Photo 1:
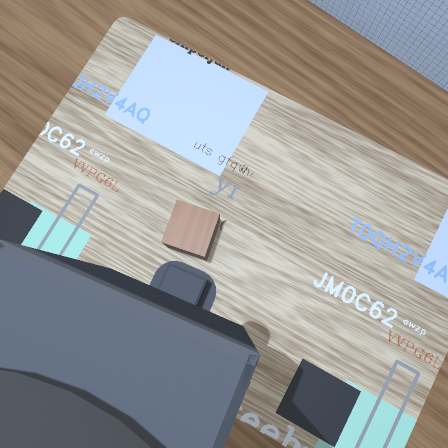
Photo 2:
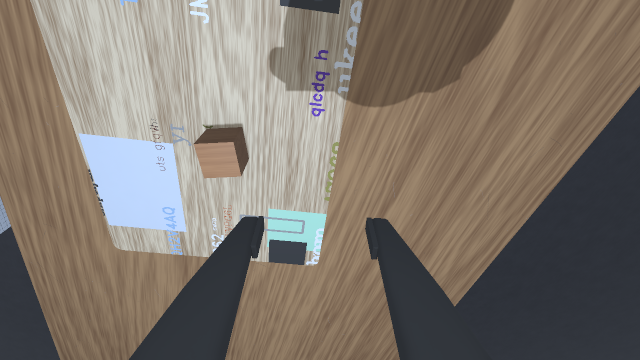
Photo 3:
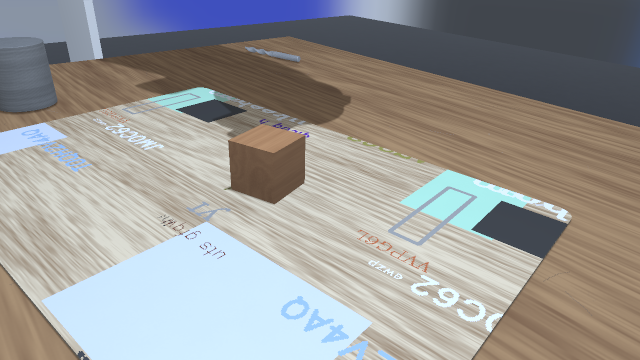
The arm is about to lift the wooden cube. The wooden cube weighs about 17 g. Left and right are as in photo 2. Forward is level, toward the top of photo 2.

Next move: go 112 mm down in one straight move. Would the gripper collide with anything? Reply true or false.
false
